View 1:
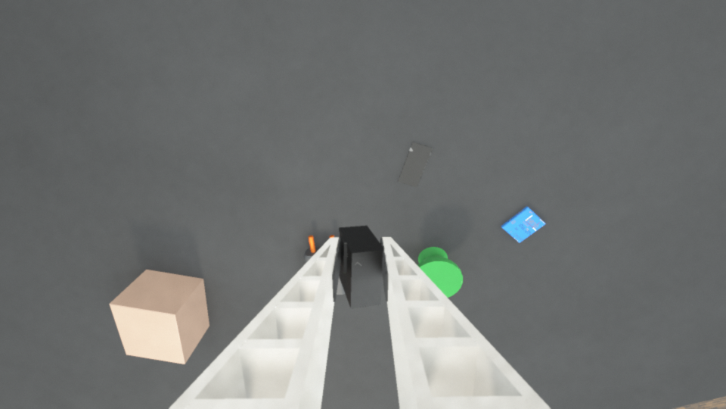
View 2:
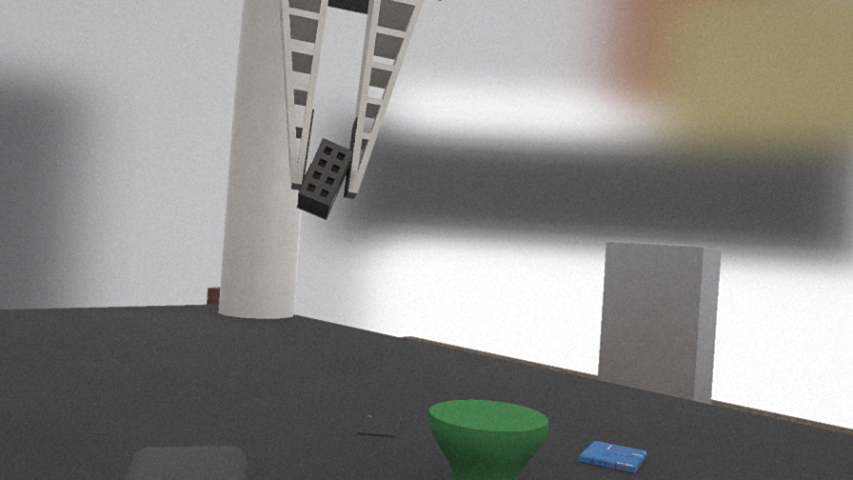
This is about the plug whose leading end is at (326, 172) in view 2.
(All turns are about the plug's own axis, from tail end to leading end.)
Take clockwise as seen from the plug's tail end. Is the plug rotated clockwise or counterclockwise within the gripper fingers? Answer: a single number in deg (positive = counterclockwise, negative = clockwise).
15
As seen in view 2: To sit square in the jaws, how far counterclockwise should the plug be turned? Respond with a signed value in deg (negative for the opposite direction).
15
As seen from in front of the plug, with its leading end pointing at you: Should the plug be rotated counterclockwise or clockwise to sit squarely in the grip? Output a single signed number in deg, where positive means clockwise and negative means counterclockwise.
-15
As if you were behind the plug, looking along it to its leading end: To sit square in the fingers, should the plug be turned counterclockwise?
no
